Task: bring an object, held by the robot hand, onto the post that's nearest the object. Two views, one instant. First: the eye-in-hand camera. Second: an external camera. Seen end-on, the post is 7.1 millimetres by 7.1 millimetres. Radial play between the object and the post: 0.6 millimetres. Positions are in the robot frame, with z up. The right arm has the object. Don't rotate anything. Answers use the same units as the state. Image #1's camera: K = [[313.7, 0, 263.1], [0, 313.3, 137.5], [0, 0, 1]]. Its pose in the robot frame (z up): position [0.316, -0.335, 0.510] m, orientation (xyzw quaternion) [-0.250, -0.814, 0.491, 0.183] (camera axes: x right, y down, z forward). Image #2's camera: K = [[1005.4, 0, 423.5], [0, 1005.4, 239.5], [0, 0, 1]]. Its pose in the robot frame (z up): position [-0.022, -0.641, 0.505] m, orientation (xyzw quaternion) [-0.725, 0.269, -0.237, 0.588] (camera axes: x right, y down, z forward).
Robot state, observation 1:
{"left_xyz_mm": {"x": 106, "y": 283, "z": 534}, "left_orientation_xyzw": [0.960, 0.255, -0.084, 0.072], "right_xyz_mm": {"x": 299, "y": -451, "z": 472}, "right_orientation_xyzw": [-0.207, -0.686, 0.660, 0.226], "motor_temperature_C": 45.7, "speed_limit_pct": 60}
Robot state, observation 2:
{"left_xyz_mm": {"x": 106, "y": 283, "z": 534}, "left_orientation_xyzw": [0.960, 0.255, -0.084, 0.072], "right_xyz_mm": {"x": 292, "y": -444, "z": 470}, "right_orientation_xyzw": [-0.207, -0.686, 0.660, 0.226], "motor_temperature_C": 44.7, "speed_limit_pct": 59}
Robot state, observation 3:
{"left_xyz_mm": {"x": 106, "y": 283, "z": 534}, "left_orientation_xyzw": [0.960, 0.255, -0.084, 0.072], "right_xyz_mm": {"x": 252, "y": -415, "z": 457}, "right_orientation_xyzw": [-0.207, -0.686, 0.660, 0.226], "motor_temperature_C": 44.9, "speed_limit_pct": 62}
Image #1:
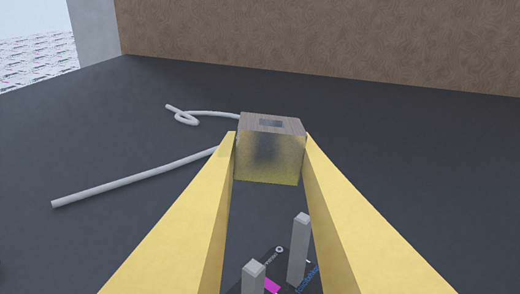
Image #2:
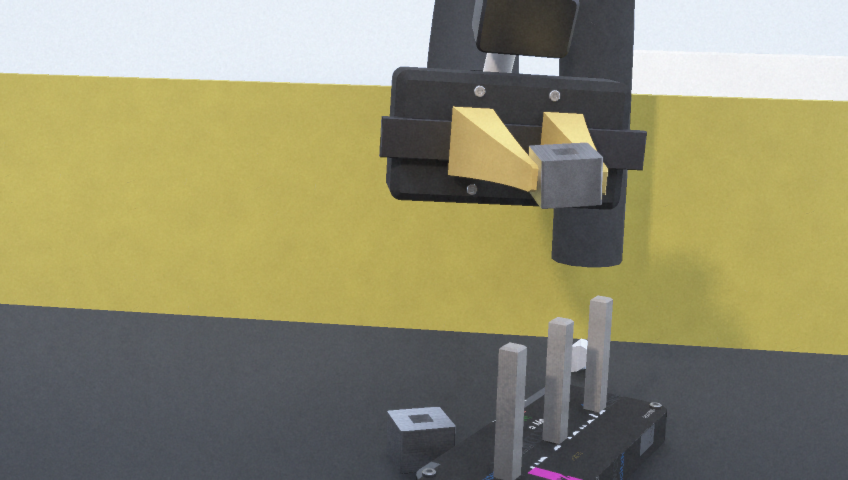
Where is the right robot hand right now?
{"x": 252, "y": -415, "z": 457}

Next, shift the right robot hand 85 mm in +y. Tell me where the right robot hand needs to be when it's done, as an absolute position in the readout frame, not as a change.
{"x": 252, "y": -330, "z": 457}

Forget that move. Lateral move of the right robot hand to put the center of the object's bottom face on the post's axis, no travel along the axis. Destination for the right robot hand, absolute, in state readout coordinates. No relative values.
{"x": 255, "y": -414, "z": 457}
